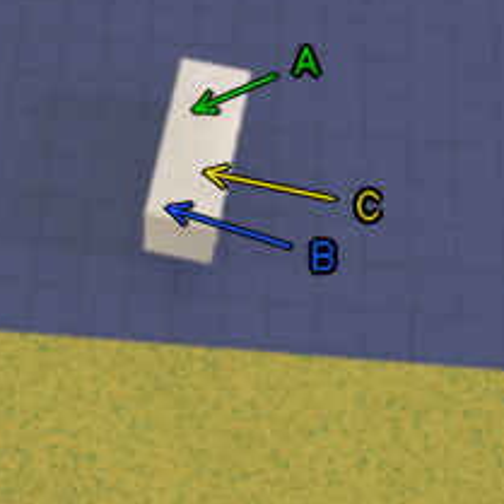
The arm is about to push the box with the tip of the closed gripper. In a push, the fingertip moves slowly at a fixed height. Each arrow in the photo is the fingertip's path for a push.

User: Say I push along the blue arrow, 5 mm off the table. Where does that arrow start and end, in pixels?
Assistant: From [289, 246] to [168, 208]

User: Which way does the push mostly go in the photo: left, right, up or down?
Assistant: left

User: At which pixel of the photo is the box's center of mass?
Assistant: [196, 162]

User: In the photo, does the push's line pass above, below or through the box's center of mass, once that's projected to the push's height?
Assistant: Below it

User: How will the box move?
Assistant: It slides, and turns clockwise by about 30° (seen from above).
